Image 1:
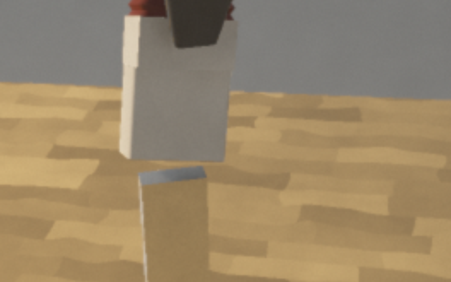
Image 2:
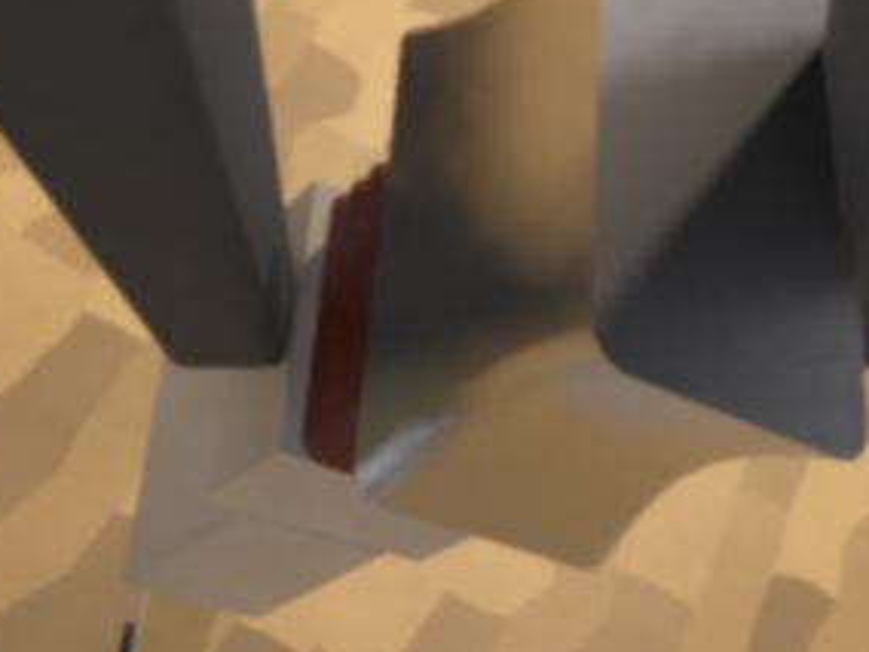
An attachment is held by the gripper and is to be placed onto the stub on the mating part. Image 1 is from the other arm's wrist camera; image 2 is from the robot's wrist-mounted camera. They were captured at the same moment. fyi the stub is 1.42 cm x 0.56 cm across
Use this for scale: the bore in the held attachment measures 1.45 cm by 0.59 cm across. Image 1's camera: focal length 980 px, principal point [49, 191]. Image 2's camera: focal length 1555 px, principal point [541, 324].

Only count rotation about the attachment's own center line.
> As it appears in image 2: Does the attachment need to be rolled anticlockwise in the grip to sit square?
Yes

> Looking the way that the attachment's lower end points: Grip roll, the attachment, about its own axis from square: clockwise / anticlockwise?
Clockwise
